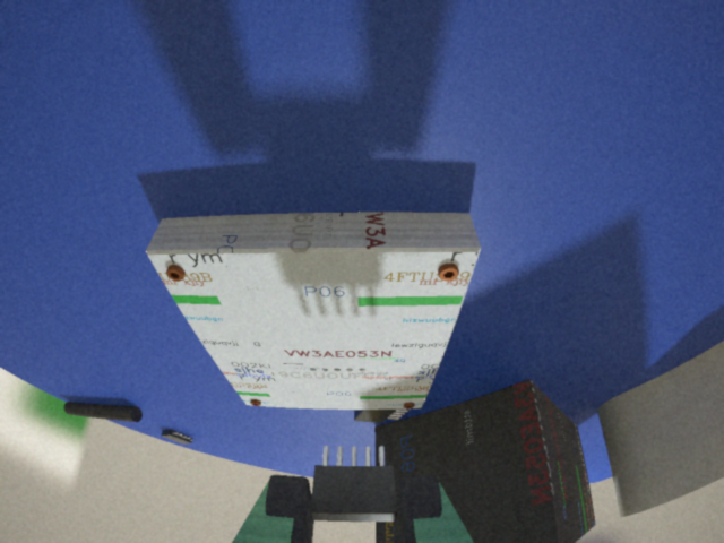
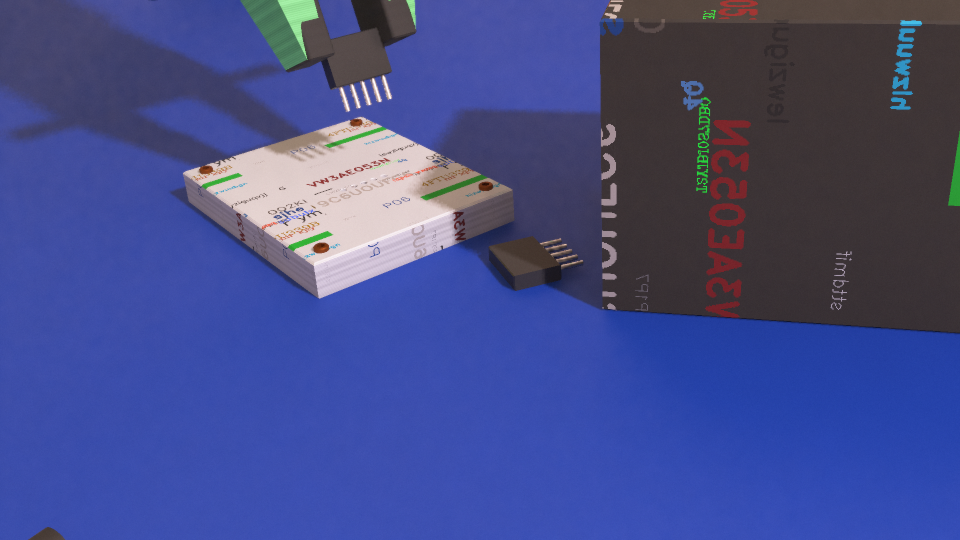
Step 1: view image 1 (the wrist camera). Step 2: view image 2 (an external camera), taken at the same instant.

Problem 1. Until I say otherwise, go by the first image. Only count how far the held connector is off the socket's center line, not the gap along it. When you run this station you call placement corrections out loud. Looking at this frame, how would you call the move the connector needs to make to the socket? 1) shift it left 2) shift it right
1

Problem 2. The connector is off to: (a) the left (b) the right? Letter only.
b

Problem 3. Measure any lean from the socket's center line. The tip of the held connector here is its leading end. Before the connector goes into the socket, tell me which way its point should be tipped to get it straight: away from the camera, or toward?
Toward

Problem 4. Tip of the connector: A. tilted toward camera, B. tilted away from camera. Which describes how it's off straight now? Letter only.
B
